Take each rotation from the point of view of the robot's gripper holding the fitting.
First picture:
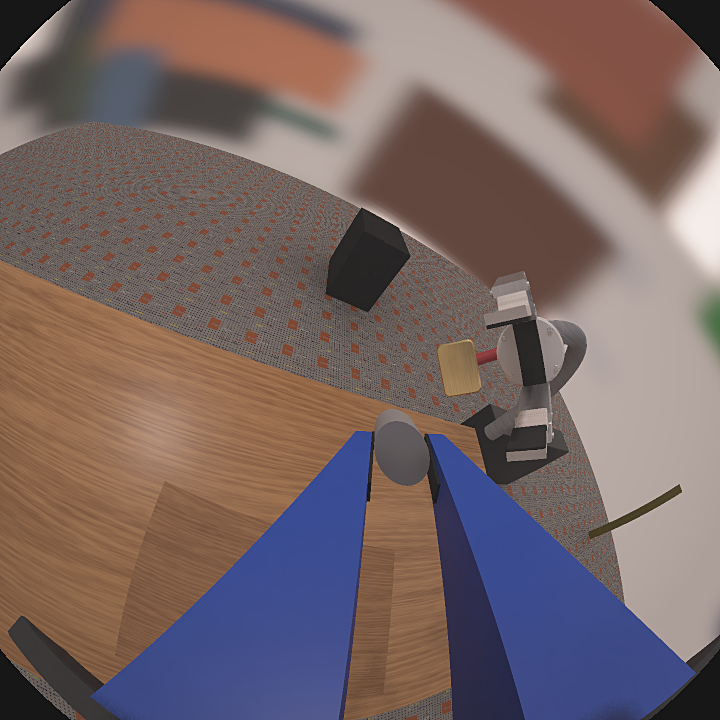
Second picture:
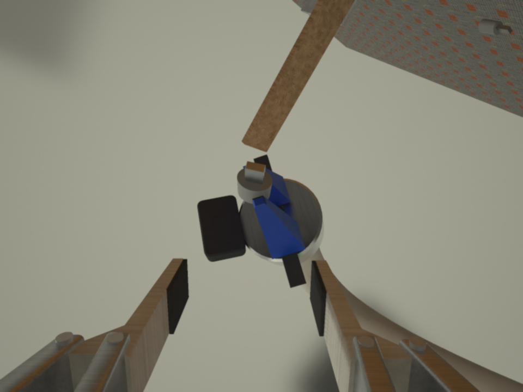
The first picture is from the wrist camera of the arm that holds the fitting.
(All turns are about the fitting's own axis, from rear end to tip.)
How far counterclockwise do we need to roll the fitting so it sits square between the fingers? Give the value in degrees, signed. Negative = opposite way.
-28
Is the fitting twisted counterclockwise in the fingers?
Yes
